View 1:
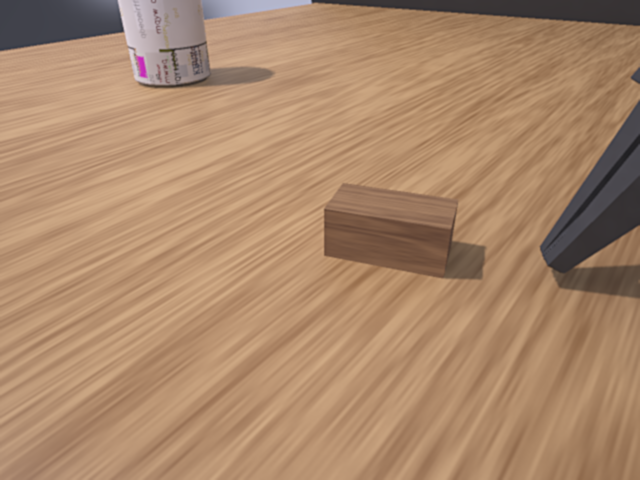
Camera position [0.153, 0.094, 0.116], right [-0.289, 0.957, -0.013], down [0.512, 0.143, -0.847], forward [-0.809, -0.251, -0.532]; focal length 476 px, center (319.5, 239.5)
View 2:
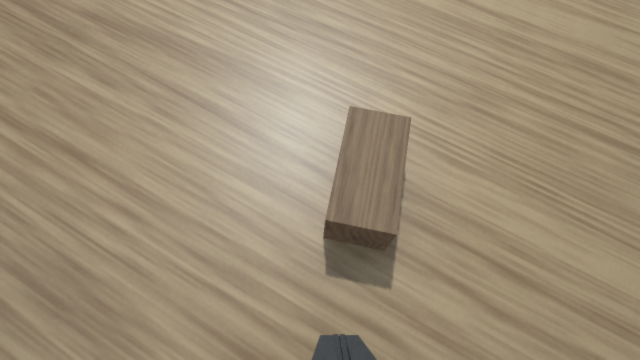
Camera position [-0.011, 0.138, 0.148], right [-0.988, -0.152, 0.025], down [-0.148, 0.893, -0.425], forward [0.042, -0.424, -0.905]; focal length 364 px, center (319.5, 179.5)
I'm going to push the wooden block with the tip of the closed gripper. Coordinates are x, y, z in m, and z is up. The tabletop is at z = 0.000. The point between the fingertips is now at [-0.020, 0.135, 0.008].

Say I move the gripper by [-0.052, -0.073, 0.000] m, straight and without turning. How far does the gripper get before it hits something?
All the way
